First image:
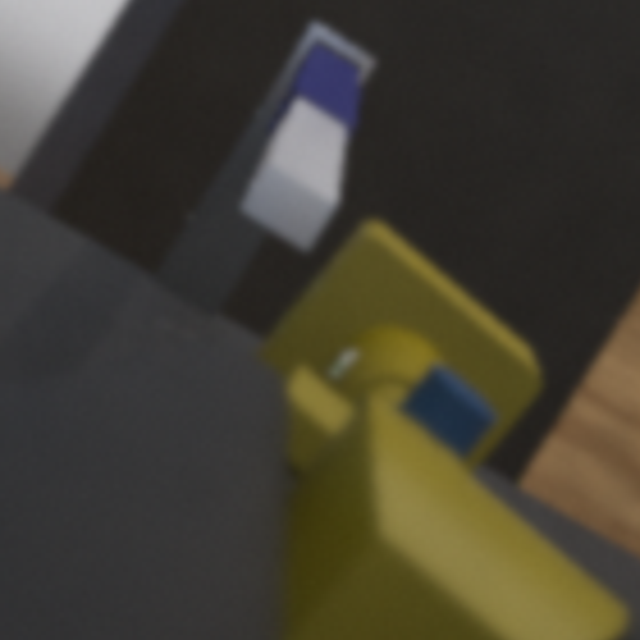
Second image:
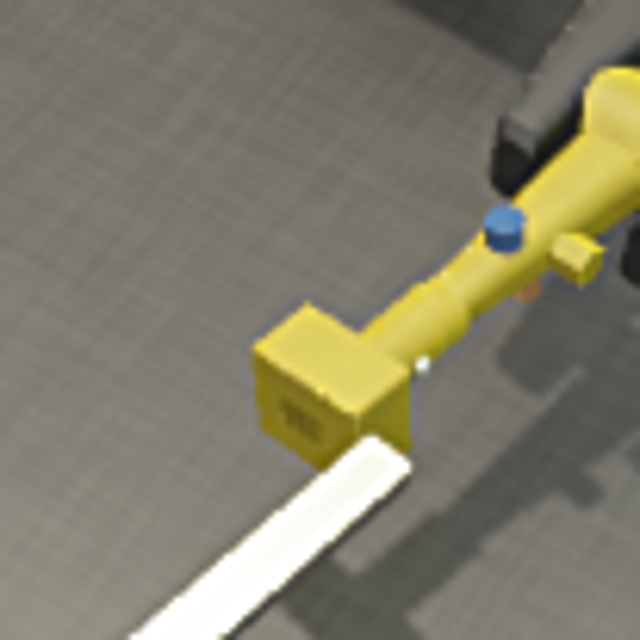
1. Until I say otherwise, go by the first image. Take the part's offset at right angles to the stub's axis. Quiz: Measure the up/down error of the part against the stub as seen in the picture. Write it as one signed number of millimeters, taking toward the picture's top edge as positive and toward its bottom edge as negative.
-13.0 mm
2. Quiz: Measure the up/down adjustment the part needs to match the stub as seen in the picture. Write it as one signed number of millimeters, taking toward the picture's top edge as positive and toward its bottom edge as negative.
+13.0 mm
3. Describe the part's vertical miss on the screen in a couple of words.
Too far down
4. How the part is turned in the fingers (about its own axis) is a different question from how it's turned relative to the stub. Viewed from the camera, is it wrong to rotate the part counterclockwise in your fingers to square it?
No
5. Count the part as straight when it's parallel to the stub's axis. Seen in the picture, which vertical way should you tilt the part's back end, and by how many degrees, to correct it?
Down, 2°
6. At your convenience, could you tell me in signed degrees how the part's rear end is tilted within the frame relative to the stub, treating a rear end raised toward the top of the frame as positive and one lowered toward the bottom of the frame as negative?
+2°
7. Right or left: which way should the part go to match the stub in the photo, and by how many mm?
Left, 8.9 mm
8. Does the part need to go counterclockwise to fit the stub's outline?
Yes
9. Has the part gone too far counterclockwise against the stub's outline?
No
